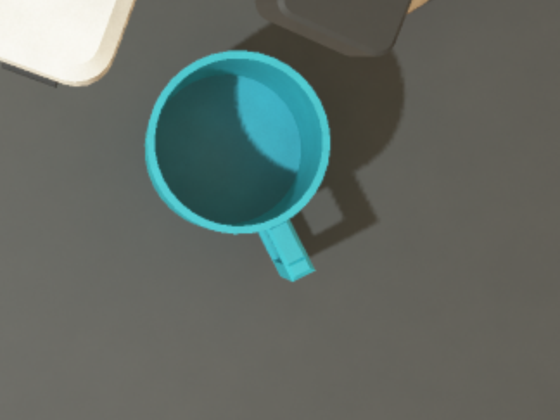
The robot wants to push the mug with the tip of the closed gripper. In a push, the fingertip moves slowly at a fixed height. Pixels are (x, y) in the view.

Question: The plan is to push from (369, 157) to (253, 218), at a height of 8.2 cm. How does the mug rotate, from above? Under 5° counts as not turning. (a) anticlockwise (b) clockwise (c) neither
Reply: b
